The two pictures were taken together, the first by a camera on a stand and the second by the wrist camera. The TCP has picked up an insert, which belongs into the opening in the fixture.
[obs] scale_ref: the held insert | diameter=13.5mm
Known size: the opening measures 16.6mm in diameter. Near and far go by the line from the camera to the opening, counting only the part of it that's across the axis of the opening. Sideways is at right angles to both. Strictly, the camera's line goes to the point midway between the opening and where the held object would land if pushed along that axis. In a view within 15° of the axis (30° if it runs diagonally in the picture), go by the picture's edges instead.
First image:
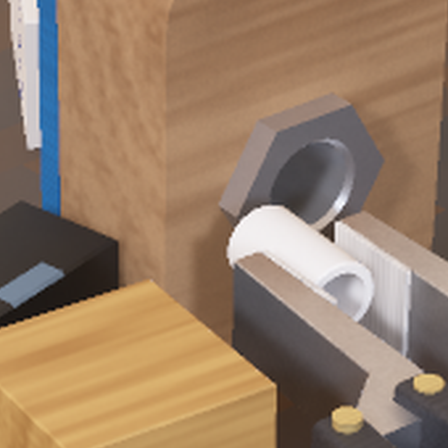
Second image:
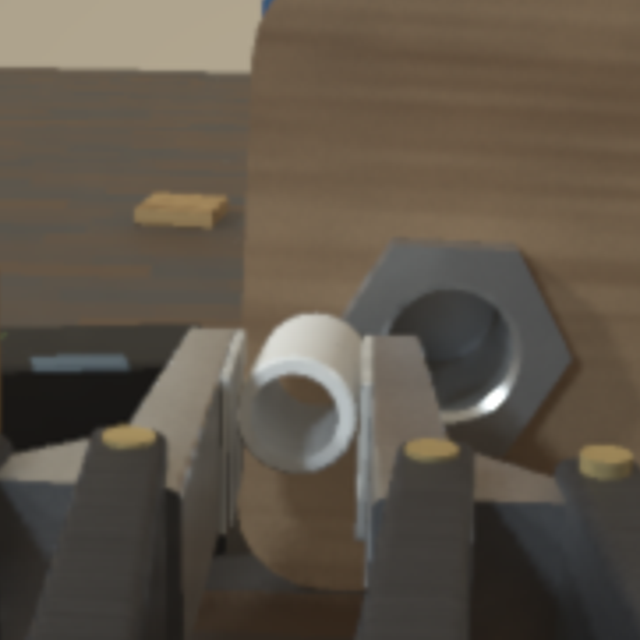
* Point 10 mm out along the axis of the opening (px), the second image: (455, 375)
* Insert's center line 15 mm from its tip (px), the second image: (302, 398)
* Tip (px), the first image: (262, 241)
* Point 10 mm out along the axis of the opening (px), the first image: (349, 212)
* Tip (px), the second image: (315, 367)
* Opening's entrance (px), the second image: (449, 353)
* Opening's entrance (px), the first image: (311, 188)

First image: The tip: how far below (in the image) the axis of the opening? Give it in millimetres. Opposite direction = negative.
+11.9

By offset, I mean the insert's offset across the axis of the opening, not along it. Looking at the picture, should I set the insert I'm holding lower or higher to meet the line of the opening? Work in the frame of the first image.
higher
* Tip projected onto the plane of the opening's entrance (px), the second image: (316, 349)
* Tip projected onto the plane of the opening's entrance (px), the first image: (231, 220)
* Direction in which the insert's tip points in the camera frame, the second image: [0.07, -0.22, 0.97]

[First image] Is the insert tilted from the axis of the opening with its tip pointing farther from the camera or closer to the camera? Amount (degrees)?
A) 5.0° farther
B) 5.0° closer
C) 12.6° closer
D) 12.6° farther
A

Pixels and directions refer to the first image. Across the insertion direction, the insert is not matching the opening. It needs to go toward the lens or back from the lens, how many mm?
Back from the lens, 12.3 mm.

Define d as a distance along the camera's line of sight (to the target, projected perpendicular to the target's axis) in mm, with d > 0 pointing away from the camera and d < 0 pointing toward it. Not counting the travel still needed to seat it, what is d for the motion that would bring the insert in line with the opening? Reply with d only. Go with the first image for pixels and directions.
12.3
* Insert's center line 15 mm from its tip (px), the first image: (312, 279)

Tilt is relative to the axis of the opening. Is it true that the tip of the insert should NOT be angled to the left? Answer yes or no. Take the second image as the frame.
no

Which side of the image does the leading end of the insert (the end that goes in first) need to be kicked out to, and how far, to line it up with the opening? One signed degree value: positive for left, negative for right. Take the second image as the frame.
4.8°
